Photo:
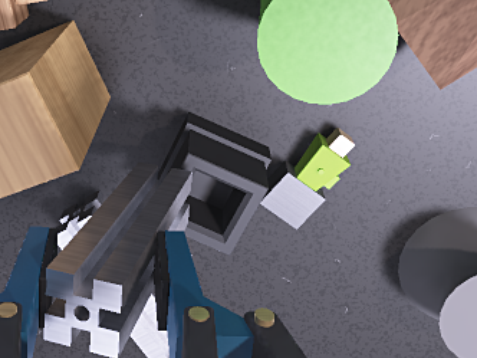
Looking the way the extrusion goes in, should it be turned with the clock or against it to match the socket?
With it
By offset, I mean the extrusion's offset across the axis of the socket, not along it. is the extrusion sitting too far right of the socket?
no
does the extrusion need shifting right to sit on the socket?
yes
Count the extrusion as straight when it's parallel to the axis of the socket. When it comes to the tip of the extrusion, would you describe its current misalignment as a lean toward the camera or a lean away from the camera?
Away
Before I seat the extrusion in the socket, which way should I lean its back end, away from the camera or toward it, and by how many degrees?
Away from the camera, by 6.2 degrees.
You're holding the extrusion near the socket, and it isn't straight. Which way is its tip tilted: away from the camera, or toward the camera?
away
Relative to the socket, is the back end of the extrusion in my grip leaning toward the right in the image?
No
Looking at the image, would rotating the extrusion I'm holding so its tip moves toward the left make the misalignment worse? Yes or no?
No
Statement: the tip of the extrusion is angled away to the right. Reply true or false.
true
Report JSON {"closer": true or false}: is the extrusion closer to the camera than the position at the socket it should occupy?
{"closer": true}
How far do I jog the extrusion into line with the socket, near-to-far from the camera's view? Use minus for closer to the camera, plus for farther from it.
+5.6 mm
